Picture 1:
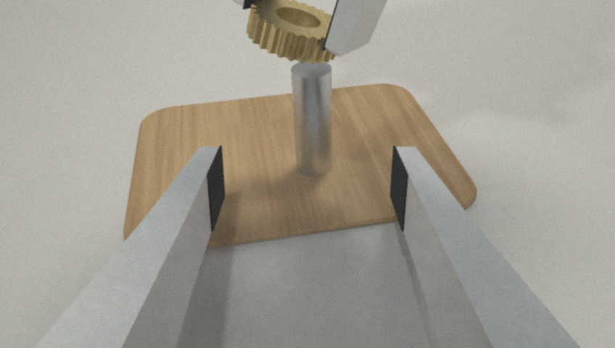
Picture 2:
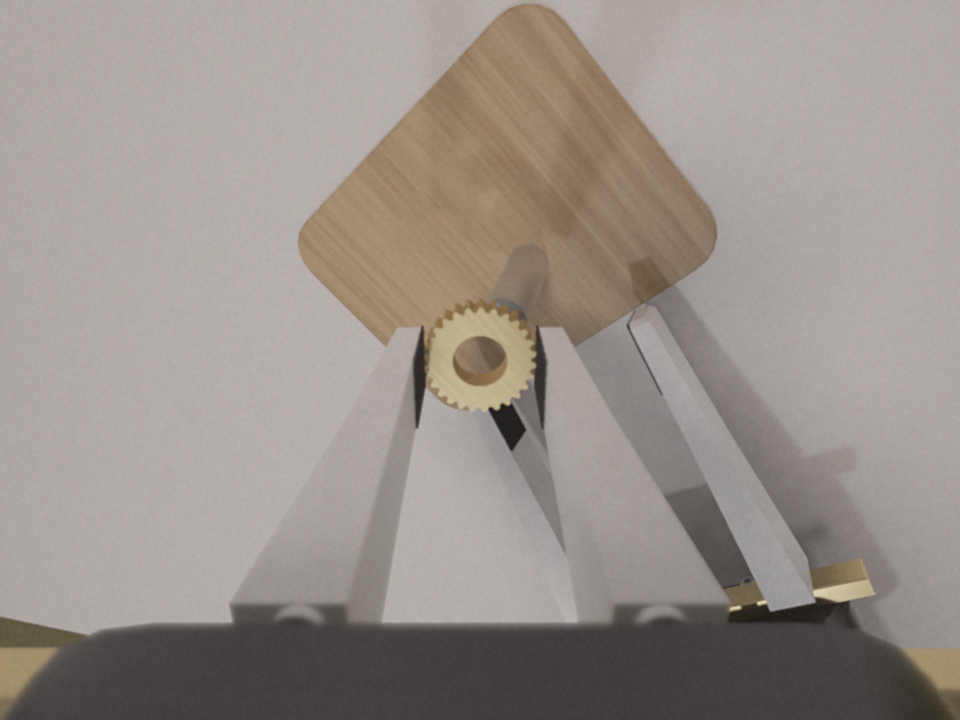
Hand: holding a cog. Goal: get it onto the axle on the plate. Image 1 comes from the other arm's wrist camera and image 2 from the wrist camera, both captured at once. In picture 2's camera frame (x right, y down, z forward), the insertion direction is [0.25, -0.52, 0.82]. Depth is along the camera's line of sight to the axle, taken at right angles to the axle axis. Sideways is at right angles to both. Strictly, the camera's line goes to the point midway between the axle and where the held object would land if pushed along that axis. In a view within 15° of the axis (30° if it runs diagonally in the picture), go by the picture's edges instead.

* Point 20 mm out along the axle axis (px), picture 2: [483, 360]
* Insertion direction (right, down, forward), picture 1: [0.03, 0.80, 0.59]
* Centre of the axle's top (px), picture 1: [311, 68]
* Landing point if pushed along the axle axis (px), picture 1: [293, 71]
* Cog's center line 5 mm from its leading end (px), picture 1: [296, 25]
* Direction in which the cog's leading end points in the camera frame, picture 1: [-0.26, 0.78, 0.57]
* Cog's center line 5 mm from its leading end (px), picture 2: [480, 357]
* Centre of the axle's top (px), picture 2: [502, 319]
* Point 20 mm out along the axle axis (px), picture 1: [309, 2]
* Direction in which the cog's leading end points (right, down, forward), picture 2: [0.00, -0.39, 0.92]
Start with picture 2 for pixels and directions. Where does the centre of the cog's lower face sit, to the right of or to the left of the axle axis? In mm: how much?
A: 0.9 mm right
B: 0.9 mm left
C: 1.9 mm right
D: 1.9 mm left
D
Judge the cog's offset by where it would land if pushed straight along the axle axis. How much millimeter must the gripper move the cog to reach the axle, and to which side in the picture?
1.9 mm to the right
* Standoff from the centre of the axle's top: 9.3 mm
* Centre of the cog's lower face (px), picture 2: [480, 350]
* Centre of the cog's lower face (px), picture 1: [292, 41]
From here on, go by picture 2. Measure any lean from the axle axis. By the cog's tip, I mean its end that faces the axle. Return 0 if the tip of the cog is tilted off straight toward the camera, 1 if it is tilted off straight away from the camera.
1
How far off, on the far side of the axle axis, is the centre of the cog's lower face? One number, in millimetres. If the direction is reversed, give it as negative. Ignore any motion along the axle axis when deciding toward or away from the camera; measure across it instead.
5.0
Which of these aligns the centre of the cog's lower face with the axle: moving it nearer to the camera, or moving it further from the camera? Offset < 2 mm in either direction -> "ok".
Nearer
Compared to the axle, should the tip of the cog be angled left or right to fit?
Right.
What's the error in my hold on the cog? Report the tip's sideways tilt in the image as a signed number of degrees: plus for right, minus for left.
-10°
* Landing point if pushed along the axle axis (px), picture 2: [488, 331]
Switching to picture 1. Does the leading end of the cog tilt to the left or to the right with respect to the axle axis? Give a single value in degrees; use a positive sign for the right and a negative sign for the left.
-17
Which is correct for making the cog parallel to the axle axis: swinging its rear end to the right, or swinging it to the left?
Left
